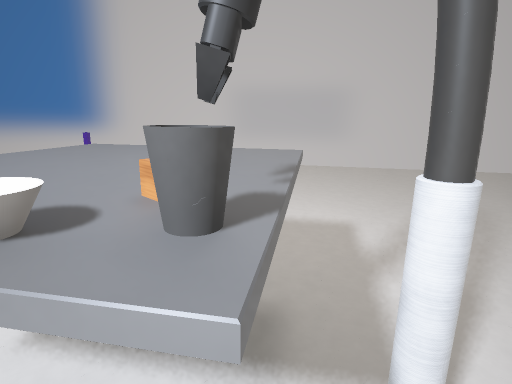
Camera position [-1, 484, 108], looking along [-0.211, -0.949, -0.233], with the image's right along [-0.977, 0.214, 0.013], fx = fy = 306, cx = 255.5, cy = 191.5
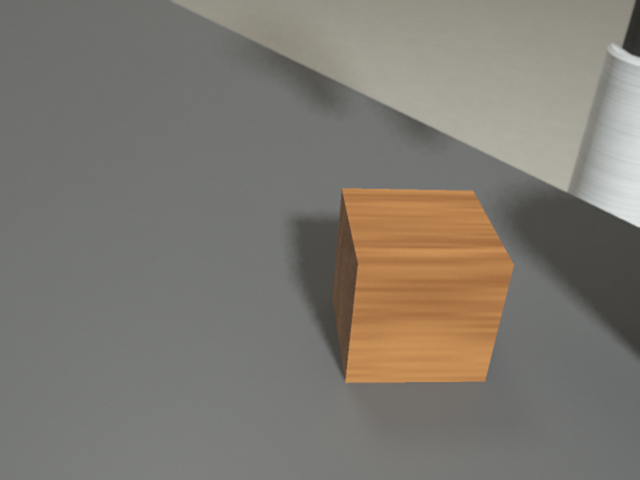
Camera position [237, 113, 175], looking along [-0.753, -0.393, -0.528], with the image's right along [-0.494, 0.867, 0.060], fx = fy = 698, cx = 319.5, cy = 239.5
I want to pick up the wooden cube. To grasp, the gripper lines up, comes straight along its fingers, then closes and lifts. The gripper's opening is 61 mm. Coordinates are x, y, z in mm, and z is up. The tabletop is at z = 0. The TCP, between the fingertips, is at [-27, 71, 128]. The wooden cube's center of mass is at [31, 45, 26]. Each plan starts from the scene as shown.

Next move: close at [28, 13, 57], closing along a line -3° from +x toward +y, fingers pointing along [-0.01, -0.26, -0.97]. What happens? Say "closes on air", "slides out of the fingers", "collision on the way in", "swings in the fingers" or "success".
closes on air

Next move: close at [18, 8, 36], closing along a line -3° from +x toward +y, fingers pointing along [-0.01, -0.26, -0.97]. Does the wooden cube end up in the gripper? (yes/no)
no

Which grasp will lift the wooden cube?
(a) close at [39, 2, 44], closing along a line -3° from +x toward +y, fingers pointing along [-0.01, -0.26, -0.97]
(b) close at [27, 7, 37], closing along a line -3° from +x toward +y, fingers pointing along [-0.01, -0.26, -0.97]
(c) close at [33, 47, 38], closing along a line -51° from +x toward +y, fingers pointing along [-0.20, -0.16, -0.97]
(c)

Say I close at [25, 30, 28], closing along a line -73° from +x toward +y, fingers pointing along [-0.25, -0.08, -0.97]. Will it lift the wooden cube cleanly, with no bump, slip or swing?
No

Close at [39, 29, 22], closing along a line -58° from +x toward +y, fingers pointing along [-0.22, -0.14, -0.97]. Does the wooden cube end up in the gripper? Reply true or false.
false

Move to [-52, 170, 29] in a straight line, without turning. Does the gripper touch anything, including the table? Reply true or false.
true

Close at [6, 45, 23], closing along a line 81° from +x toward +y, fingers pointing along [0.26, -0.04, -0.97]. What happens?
It slips out as the fingers close.
